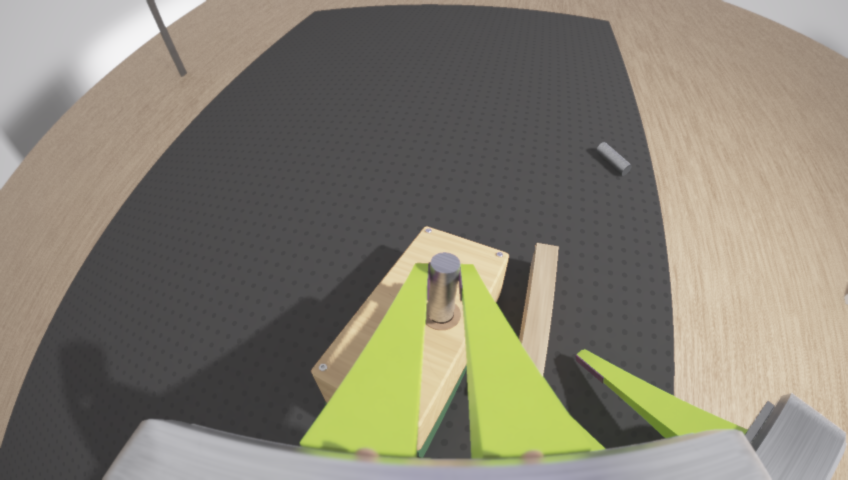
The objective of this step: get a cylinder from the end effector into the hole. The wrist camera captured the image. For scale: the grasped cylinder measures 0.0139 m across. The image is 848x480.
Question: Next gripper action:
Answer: Move the cylinder 3 mm farther from the camera. Then push it straight in.
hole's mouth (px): (441,313)
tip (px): (440,311)
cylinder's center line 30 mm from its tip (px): (444,272)
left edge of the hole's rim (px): (428,312)
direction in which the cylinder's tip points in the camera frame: [-0.03, 0.75, 0.66]
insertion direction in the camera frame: [-0.01, 0.75, 0.67]
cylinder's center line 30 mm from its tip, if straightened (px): (443,273)
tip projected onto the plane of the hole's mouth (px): (440,318)
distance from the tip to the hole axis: 3 mm
